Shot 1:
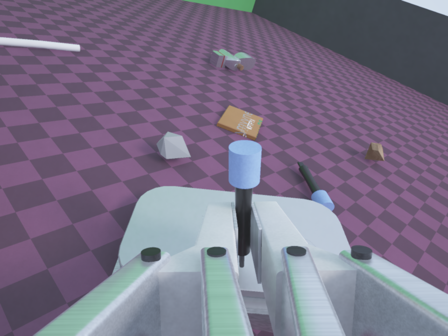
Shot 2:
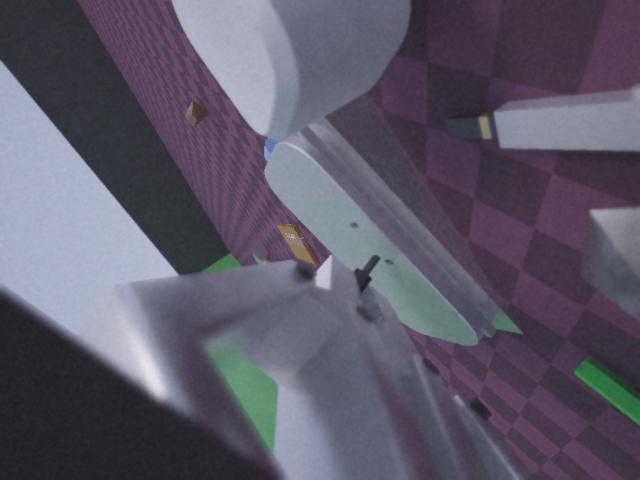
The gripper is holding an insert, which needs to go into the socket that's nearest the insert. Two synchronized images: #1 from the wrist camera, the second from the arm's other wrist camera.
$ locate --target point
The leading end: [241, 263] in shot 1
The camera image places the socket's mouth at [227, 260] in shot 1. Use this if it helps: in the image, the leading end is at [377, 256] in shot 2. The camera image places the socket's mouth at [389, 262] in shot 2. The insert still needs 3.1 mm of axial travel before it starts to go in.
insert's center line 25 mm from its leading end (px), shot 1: [243, 214]
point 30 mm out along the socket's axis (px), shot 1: [236, 208]
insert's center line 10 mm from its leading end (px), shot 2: [360, 279]
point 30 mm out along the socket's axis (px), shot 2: [335, 325]
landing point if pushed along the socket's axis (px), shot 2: [382, 250]
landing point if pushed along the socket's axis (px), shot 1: [240, 268]
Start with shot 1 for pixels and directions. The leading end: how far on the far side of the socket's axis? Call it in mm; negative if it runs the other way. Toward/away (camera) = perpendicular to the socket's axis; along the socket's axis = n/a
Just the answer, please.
-2.2
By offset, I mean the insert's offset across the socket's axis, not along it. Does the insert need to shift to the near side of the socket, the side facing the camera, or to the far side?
far
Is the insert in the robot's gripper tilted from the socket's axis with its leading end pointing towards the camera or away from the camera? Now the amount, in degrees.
5° towards
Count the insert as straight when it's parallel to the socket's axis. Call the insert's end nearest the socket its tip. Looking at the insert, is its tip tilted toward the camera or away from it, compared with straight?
toward
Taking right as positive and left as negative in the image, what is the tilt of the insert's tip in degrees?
7°
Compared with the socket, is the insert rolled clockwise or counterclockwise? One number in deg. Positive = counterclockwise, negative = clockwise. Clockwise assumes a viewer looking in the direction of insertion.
2
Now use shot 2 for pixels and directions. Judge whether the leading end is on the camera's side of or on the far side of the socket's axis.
camera's side
